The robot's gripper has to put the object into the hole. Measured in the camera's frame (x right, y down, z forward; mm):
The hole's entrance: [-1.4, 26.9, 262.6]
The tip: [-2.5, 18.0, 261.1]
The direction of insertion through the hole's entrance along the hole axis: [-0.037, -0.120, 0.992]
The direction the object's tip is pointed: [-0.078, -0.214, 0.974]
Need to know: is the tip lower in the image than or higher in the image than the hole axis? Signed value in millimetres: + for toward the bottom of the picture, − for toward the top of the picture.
-9.0

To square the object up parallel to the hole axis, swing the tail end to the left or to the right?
left

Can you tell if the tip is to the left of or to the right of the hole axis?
left
